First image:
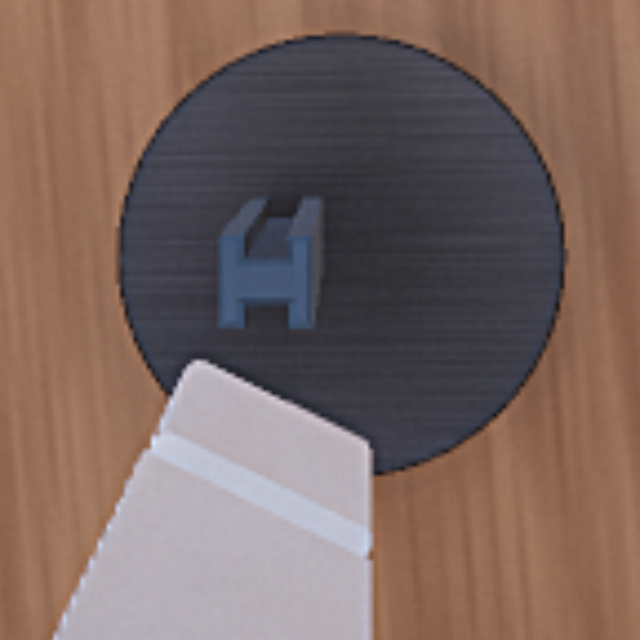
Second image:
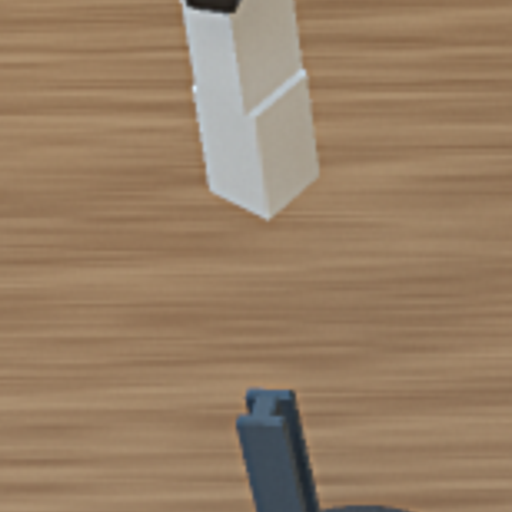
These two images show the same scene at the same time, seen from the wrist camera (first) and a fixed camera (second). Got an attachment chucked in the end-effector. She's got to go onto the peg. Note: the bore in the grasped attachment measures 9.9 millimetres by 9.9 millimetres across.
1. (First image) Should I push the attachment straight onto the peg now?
Not yet. Tilt the attachment's rear end 3 deg toward the top of the picture, pivoting on its leading end. Turn it 26 deg counterclockwise, as seen from its rear end. Shift the attachment 9.5 mm toward the top of the picture. Then push it straight on.
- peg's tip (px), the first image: [265, 282]
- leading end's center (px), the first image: [239, 488]
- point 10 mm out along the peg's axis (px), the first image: [261, 291]
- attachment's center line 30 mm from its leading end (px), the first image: [211, 609]
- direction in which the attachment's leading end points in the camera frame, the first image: [0.11, -0.12, 0.99]
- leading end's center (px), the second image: [265, 182]
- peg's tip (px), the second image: [264, 404]
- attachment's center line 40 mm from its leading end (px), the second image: [240, 15]
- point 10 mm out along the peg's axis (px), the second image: [256, 368]
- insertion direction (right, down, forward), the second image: [0.04, 0.80, 0.60]
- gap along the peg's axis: 58.7 mm
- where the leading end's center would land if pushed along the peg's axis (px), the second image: [313, 405]
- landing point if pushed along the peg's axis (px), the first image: [270, 378]
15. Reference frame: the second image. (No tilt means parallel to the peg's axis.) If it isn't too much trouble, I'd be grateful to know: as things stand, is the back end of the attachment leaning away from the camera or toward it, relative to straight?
Toward
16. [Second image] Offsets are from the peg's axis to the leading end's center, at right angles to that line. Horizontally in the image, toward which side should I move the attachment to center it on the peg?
The left.
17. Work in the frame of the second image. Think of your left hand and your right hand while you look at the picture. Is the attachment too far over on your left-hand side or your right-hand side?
It's too far over on the right-hand side.
